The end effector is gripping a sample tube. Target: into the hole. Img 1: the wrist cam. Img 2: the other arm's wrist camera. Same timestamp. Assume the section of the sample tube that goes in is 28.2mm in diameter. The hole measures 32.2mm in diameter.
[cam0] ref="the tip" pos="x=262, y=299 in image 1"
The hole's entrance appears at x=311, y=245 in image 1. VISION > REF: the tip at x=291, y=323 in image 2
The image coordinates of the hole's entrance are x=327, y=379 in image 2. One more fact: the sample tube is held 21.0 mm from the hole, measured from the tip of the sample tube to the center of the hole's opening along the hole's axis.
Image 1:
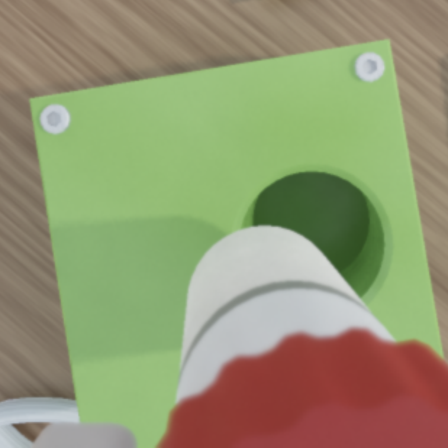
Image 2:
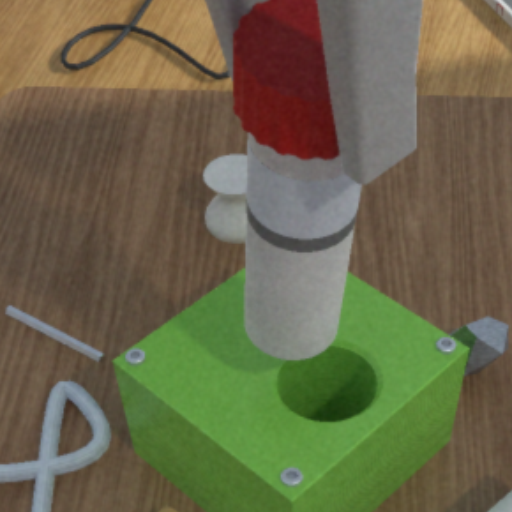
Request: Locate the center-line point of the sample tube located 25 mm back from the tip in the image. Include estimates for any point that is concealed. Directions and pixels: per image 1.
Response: x=275, y=340
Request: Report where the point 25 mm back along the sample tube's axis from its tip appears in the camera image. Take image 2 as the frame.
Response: x=296, y=266
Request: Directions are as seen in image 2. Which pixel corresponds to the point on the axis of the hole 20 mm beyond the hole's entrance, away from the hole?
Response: x=328, y=333
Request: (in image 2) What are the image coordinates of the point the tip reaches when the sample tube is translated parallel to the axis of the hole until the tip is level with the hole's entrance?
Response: x=291, y=371
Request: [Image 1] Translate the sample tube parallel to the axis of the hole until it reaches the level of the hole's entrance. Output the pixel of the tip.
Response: x=268, y=276
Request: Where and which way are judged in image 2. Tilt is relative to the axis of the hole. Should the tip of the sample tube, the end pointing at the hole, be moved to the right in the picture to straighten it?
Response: Yes
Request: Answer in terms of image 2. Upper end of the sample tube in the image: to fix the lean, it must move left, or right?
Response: left
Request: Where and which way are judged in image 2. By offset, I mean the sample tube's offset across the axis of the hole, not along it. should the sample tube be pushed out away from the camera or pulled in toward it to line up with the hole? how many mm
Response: pulled in toward the camera, 3 mm
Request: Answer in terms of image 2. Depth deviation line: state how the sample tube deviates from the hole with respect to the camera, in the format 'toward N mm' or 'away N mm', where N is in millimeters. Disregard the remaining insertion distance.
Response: away 3 mm
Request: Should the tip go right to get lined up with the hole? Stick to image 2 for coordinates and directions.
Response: Yes
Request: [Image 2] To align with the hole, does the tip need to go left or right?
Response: Right
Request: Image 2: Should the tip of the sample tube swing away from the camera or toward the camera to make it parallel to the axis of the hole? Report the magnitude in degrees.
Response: Toward, 7.0 deg
